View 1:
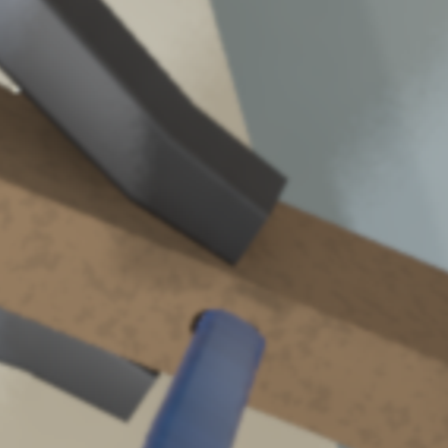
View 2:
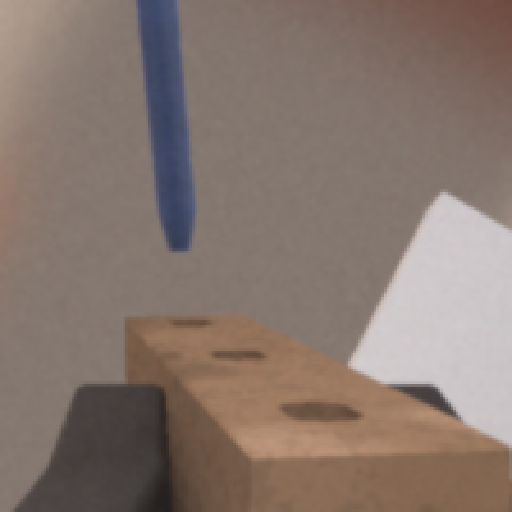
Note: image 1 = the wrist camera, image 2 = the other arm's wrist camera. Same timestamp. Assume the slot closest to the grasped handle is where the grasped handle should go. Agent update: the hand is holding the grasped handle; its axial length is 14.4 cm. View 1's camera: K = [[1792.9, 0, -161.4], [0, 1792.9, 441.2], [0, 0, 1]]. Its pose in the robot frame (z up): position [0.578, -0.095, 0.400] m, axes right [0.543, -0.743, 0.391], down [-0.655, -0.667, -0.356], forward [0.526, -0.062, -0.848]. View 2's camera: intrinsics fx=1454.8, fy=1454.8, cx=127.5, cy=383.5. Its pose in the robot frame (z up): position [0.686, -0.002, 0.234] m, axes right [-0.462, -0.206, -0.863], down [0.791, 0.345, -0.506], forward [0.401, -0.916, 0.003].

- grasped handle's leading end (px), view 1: (235, 325)
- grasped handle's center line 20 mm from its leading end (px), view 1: (219, 367)
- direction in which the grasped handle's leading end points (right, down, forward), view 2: [0.11, 0.91, 0.40]
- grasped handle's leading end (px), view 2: (179, 244)
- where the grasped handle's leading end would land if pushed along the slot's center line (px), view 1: (225, 286)
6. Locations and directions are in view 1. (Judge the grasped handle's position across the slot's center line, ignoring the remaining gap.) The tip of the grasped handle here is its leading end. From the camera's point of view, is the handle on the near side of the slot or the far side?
The near side.
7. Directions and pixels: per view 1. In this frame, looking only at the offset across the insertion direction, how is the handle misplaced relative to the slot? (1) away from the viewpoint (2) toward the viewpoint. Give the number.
2
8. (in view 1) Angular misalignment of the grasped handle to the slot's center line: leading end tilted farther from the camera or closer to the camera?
farther
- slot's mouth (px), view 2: (237, 355)
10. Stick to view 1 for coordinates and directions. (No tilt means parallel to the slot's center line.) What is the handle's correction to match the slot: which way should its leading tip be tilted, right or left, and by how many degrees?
Left, 8 degrees
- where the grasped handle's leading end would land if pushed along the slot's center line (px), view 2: (181, 360)
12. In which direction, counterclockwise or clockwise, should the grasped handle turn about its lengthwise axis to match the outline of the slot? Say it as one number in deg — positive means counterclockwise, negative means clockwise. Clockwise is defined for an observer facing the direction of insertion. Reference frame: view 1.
4
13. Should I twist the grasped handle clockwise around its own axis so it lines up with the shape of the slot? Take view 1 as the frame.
no
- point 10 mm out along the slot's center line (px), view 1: (234, 369)
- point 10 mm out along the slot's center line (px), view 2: (236, 254)
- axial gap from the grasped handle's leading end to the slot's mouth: 11 mm
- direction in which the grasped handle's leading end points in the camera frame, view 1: [0.30, -0.30, 0.91]
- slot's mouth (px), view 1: (226, 333)
